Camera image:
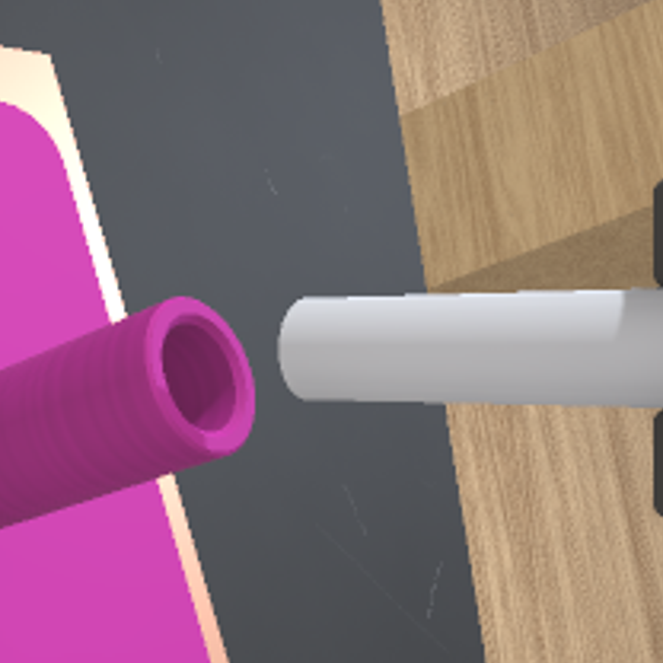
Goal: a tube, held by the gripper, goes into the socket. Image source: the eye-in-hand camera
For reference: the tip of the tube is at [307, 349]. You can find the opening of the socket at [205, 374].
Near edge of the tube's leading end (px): [279, 358]
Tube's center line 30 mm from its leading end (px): [625, 348]
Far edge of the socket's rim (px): [236, 363]
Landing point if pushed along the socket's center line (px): [236, 374]
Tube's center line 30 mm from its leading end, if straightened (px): [609, 238]
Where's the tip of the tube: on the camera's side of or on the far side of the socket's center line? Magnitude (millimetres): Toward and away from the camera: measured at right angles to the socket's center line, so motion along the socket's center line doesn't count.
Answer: Far side, 5 mm
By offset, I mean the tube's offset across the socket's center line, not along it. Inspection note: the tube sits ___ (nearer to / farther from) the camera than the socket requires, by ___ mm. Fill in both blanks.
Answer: Farther from, 5 mm
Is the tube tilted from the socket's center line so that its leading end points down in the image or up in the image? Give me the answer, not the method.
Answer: Up
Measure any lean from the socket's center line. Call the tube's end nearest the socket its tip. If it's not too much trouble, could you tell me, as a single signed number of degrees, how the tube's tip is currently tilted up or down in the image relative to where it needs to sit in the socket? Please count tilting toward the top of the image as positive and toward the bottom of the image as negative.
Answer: +17°
